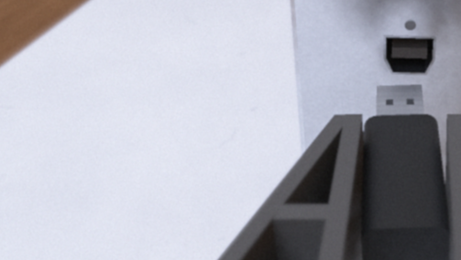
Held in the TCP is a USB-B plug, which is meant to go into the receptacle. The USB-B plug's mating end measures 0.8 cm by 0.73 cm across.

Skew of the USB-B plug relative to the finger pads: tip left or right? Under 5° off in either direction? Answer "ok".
ok
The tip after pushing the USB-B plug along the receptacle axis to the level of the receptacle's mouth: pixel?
(400, 79)
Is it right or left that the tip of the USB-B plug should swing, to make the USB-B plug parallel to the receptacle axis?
Right
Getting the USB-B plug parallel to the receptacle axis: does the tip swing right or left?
Right
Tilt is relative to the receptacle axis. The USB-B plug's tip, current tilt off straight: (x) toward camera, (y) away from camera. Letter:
y
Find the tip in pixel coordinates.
(399, 101)
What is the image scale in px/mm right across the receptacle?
5.5
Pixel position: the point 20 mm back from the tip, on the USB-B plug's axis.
(402, 171)
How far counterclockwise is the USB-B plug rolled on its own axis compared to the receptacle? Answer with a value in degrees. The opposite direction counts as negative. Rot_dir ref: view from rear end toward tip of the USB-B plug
2
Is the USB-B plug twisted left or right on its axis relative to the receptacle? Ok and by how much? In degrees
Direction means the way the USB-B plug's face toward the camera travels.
2° left
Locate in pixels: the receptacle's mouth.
(409, 55)
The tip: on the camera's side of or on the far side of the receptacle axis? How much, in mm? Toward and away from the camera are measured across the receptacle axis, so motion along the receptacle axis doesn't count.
5 mm to the far side
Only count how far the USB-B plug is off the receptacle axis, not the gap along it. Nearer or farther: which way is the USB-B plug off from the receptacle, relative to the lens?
Farther
